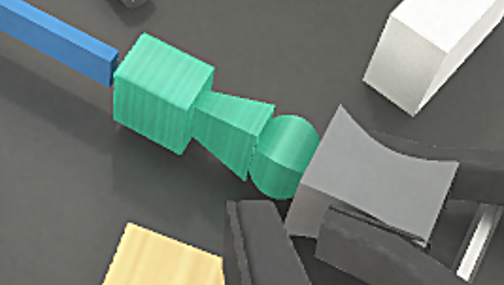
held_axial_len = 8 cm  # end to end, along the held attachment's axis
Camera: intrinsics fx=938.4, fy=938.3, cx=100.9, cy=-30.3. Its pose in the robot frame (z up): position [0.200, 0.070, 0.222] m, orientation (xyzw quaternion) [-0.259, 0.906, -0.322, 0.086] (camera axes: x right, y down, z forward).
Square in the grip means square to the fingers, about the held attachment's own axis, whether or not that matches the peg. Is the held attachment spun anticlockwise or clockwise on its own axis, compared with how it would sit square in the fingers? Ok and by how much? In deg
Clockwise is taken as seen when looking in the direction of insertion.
20° anticlockwise
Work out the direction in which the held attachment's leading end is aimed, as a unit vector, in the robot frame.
[1.00, 0.01, 0.00]
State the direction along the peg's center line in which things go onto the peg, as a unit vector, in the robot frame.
[1.00, 0.00, 0.00]
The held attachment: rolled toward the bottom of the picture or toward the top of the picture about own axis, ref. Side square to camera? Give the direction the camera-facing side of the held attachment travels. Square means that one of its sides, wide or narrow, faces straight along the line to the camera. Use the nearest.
up
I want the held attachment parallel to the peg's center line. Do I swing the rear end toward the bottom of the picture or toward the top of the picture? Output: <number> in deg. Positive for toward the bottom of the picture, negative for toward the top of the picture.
0
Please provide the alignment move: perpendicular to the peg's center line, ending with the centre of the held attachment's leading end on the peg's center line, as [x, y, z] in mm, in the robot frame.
[0.0, 0.1, 0.0]
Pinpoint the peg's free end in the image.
(114, 69)
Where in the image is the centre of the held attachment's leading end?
(127, 76)
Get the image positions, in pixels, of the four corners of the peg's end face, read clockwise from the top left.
(118, 50), (117, 76), (109, 88), (110, 62)
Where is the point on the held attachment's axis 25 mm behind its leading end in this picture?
(213, 120)
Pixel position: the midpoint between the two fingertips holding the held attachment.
(343, 189)
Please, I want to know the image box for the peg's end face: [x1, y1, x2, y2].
[109, 50, 118, 88]
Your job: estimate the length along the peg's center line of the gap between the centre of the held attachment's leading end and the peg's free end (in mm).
4.0
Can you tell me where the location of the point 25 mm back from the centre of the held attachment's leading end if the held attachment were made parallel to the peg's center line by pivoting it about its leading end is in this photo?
(213, 121)
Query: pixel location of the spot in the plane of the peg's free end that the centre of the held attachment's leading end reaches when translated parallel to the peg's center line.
(114, 69)
